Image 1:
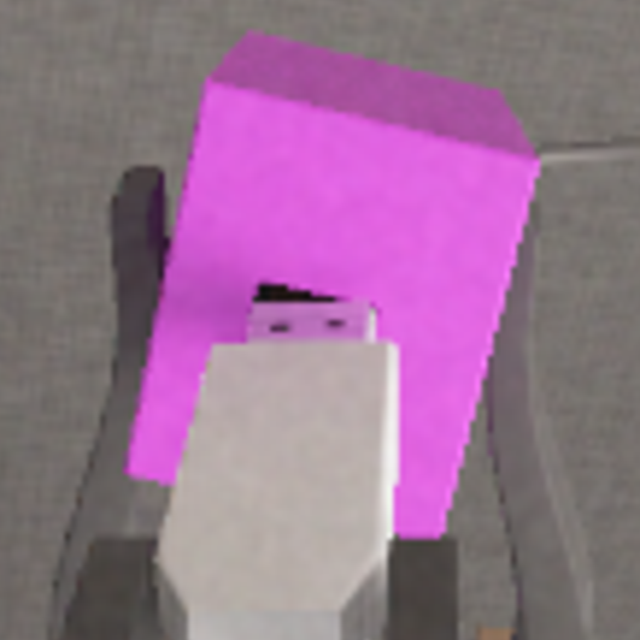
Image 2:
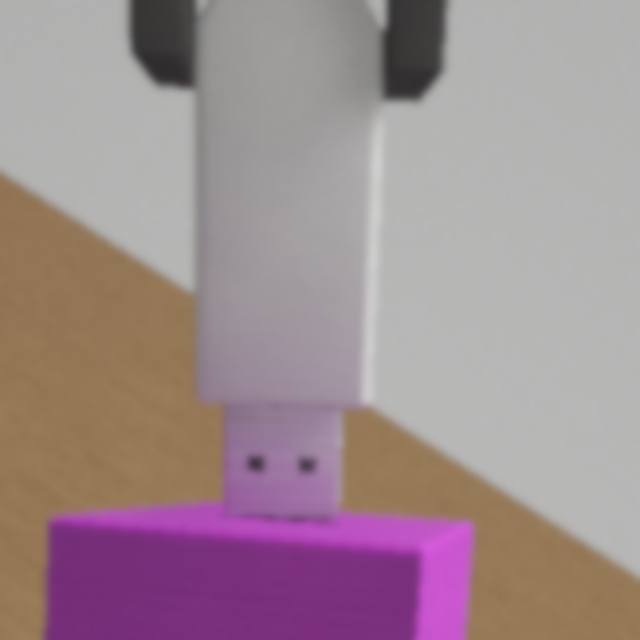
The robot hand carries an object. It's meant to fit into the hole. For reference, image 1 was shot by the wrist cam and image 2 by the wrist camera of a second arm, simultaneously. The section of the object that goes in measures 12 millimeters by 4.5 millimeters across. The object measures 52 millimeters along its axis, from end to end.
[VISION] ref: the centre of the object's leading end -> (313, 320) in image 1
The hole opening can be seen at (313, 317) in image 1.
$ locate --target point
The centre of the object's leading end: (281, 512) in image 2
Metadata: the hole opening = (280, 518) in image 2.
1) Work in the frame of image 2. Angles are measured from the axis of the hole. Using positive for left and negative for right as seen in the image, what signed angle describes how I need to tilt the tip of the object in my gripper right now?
2°
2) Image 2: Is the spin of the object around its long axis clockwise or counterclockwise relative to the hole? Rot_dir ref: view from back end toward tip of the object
counterclockwise
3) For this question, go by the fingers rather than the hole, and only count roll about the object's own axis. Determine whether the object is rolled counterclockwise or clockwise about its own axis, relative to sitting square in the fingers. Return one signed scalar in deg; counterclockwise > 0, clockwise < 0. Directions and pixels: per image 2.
1
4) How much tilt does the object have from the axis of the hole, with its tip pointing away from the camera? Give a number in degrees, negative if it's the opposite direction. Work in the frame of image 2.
11
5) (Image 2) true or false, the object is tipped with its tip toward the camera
false
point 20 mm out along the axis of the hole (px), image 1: (304, 376)
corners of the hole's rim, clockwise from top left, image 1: (258, 279), (379, 307), (367, 355), (247, 327)
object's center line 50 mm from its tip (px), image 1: (267, 625)
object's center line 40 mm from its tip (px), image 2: (289, 105)
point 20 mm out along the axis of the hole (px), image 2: (292, 328)
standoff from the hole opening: 1 mm
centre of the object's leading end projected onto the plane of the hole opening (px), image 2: (281, 518)
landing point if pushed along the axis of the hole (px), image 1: (313, 318)
